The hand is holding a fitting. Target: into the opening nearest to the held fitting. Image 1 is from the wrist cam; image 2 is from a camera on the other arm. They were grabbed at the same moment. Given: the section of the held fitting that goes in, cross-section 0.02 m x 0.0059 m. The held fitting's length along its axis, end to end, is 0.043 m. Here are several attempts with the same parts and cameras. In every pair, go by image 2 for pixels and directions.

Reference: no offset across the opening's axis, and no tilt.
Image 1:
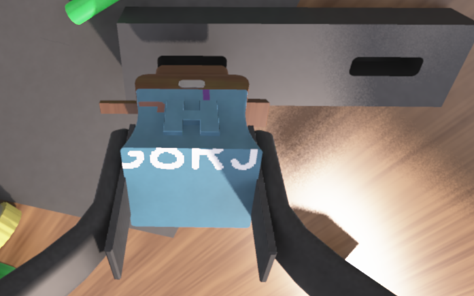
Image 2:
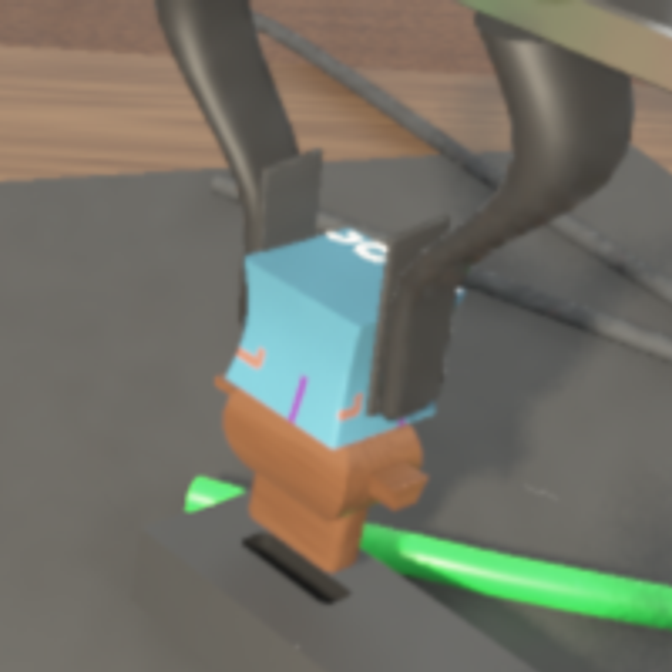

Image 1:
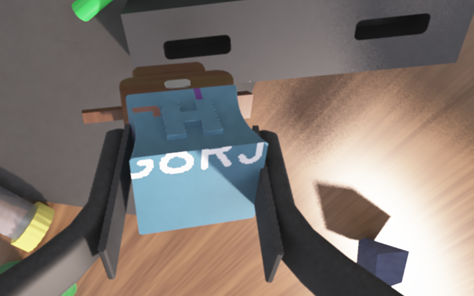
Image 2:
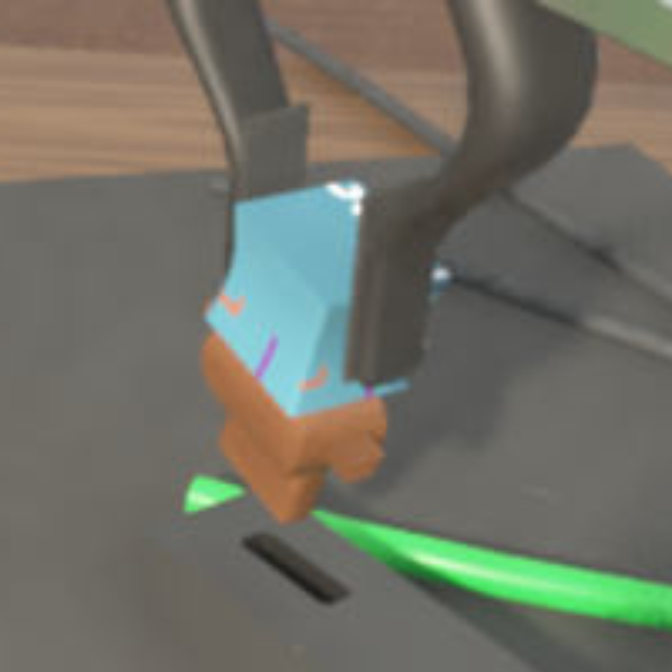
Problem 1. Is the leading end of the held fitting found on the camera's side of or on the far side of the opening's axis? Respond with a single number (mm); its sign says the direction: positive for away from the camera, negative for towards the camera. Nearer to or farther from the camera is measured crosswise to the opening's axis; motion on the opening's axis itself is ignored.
4.6
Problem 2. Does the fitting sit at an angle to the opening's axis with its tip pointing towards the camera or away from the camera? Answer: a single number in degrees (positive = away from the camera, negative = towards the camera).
9
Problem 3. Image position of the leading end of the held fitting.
(263, 480)
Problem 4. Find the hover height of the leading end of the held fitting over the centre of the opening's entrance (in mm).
11.6 mm

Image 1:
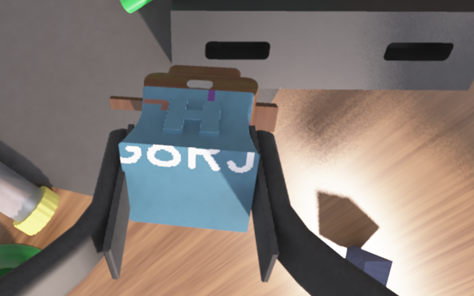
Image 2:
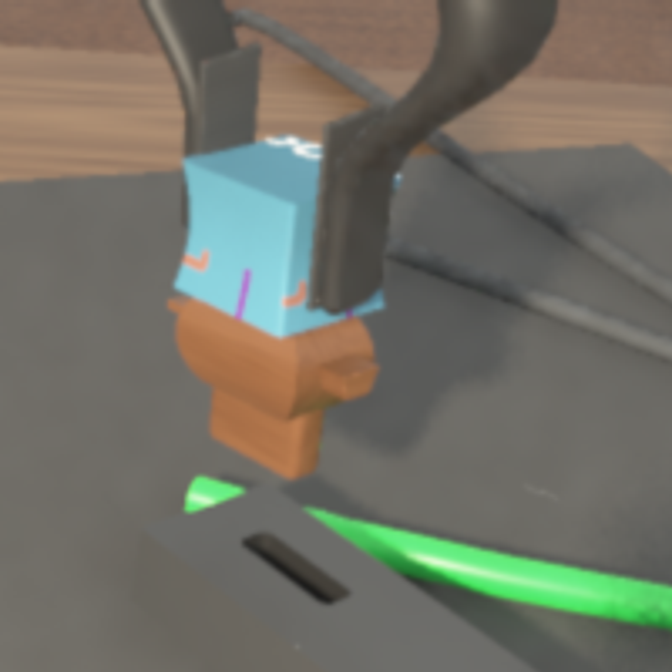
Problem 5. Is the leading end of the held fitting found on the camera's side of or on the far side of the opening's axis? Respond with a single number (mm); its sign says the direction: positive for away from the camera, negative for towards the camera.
6.9
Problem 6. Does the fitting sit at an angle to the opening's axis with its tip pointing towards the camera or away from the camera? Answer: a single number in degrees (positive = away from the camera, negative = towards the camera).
-4
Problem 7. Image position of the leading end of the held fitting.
(262, 452)
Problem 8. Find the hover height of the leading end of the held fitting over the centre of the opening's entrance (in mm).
15.0 mm

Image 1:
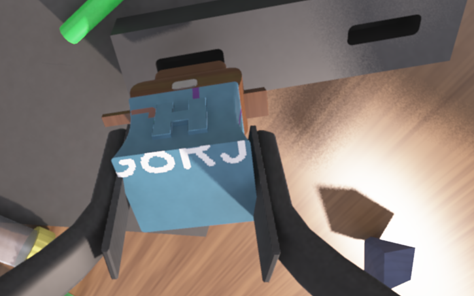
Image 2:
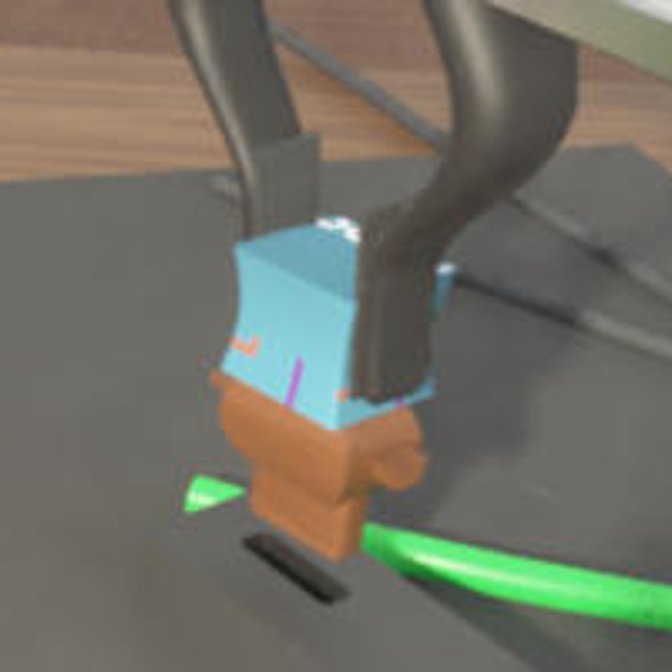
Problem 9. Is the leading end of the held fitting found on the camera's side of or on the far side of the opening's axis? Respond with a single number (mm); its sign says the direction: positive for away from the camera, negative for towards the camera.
0.0
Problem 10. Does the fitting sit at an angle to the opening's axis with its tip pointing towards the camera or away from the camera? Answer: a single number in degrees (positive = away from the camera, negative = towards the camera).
-2
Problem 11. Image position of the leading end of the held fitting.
(303, 529)
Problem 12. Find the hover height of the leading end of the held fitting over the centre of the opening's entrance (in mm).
6.9 mm

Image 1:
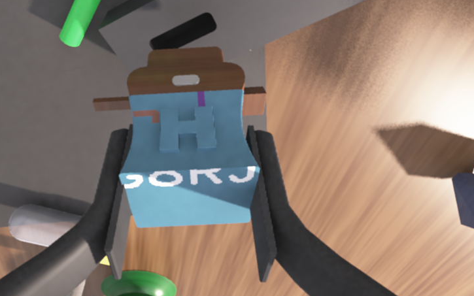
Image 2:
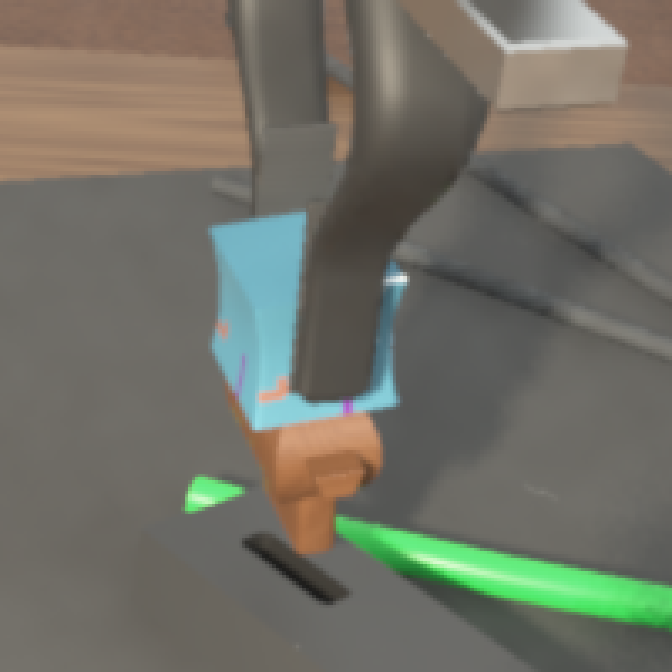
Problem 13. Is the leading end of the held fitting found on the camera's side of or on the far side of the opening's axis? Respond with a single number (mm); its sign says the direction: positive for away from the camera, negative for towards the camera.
-1.4
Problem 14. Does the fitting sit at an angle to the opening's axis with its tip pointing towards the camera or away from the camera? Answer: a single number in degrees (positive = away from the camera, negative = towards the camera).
5
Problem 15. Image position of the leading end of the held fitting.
(297, 516)
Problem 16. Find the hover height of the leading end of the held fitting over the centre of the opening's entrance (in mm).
10.0 mm
